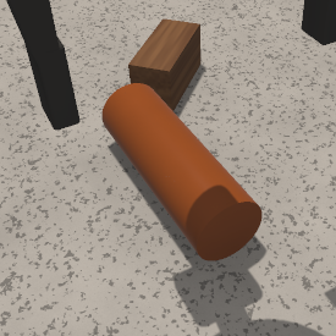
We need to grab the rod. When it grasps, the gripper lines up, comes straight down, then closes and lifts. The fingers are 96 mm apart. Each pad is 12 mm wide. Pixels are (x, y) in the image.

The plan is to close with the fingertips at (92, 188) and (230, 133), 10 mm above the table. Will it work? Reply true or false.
true
